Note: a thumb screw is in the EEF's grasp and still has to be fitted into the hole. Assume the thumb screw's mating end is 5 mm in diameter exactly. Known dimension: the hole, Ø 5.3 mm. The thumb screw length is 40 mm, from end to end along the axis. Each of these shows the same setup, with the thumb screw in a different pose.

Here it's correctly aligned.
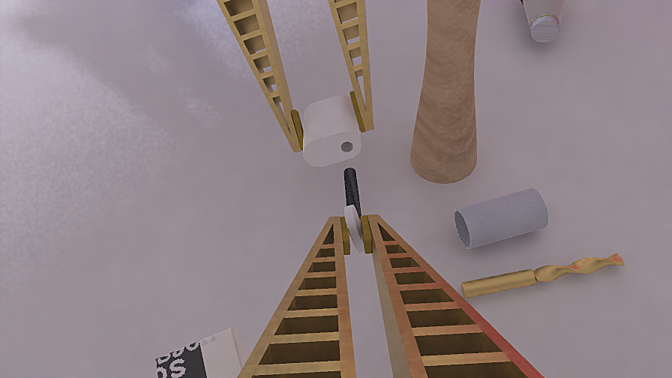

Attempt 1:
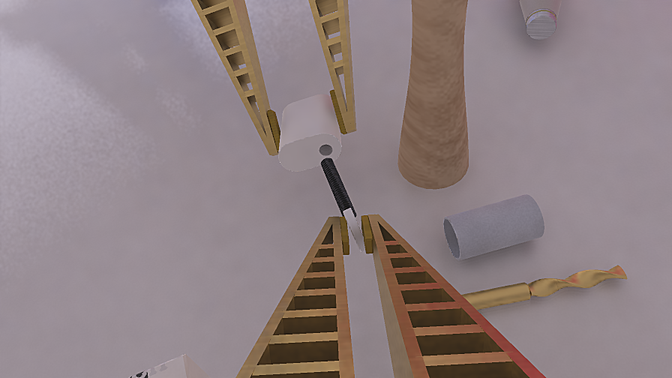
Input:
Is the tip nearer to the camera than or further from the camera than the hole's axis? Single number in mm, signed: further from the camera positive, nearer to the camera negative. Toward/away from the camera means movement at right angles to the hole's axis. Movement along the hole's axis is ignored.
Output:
1.2
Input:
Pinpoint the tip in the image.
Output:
(326, 161)
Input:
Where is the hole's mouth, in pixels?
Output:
(325, 150)

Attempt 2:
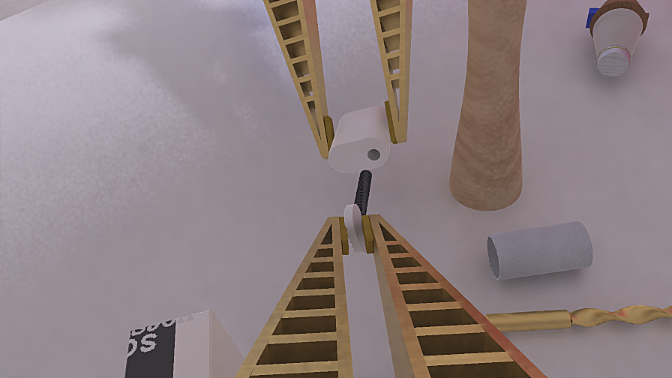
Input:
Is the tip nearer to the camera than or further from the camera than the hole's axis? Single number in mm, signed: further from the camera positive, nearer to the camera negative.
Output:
3.9
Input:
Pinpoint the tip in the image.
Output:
(366, 174)
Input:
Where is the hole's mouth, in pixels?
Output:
(373, 154)

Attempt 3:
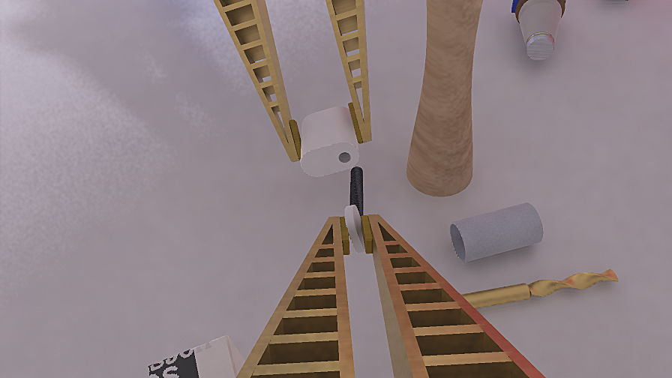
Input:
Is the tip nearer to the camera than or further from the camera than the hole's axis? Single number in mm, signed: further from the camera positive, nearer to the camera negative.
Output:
-3.6
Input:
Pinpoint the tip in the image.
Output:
(356, 171)
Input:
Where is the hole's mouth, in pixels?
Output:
(344, 157)

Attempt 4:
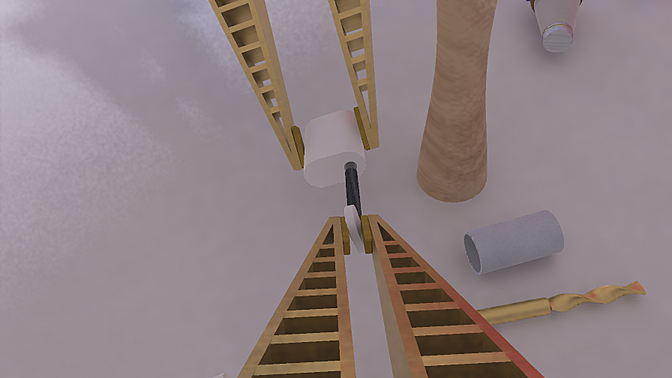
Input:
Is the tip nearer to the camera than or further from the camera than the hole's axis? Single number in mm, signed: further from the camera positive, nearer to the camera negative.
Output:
0.0
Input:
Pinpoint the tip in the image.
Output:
(351, 172)
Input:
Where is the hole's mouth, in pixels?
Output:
(350, 167)

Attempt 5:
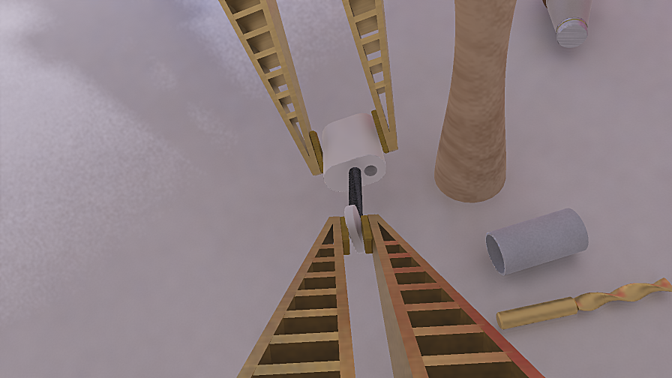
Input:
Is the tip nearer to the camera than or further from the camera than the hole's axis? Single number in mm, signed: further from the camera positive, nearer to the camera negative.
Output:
-1.7
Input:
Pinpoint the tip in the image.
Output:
(354, 171)
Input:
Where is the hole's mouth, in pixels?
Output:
(370, 170)
